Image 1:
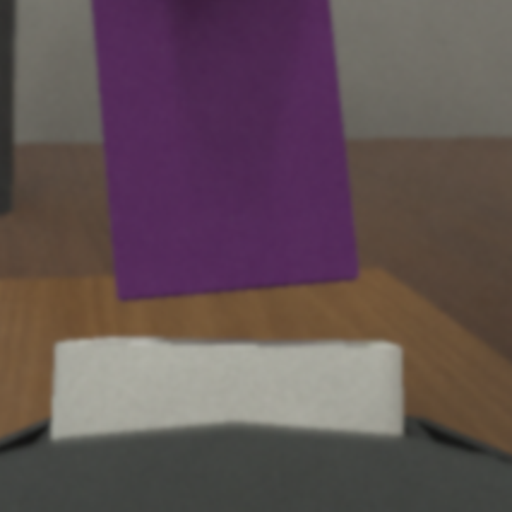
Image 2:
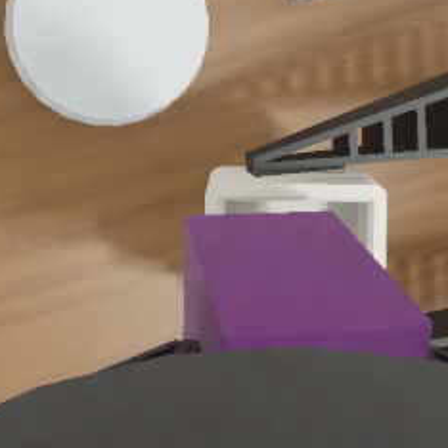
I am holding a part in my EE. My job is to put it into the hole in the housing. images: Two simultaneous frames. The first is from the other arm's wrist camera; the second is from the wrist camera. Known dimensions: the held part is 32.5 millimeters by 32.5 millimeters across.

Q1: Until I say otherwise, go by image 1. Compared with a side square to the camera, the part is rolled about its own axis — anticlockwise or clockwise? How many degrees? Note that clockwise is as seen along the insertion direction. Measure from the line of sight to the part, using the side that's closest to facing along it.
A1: 4° clockwise
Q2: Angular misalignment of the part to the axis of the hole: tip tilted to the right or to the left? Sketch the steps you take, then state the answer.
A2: Tip at (245,276)
30 mm back along its center line: (225,74)
If it were straight, that would be at (246,77)
The difference has a component of 21.3 px to the left
At about 6.56 px/mm, that's 21.3 / 6.56 = 3.2 mm
Its tail end leans asin(3.2 / 30) = 6° that way, so its tip points to the right
So: right
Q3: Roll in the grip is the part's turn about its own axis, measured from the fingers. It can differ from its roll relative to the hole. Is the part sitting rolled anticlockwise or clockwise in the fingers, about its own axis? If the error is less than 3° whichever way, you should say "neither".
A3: neither
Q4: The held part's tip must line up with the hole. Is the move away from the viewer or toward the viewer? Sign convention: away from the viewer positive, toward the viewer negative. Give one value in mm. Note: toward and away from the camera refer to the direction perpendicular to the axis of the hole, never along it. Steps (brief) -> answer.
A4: Image 1: tip at (245,276), hole at (237,342)
Image 2: tip at (257,283), hole at (295,273)
Let g be the gap along the axis, d the offset away from image 1's camera, and s the offset to the right in image 1
s ≈ 1.0 mm
In image 1 it looks 9.4 mm out along the axis: 1.0 g + 0.02 d = 9.4
In image 2 it looks -8.5 mm across the axis (right is positive): -0.99 d + 0.16 s = -8.5
Solving: g = 9.2 mm, d = 8.7 mm
So: -8.7
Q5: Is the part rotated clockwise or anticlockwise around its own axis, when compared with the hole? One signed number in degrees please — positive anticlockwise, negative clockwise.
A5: 0
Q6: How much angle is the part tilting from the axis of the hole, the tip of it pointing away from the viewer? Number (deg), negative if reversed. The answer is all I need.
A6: 9
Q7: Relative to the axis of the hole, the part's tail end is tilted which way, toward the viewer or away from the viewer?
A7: toward
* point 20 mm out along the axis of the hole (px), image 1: (238,196)
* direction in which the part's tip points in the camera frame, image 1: [0.10, 0.99, -0.09]
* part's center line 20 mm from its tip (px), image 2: (274,319)
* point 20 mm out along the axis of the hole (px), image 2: (300,299)
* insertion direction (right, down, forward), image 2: [-0.06, -0.05, 1.00]
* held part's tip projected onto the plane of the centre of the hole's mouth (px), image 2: (256,272)
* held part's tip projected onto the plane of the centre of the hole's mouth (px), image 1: (244,341)
